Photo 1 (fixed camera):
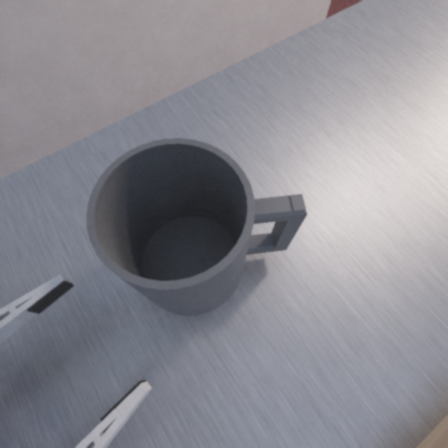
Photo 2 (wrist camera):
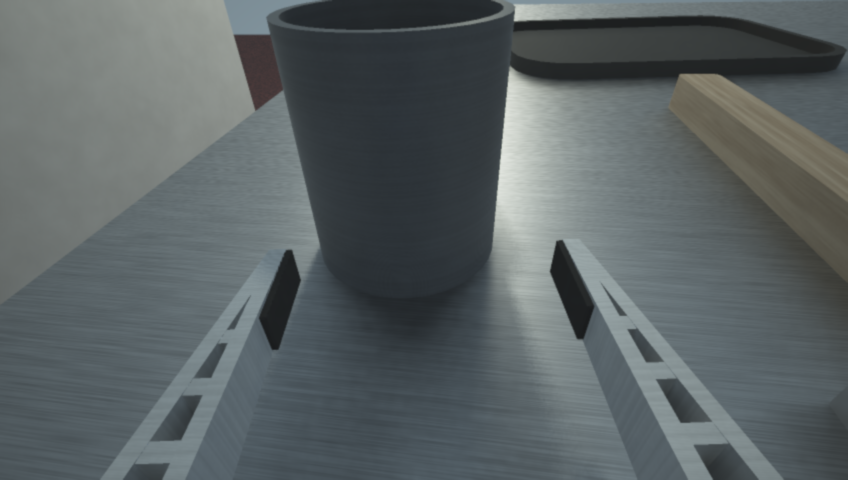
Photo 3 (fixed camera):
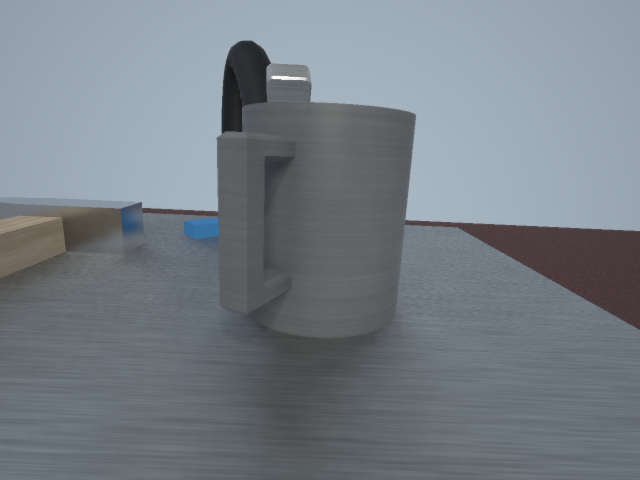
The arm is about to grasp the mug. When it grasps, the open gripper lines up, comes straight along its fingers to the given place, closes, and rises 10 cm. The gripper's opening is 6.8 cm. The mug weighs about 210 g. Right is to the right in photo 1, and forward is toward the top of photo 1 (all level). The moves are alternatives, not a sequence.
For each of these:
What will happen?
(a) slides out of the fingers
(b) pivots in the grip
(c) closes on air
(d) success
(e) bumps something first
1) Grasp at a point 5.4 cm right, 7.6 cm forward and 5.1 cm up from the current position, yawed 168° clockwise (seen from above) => a
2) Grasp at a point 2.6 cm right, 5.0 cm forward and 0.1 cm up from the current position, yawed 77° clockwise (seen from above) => e
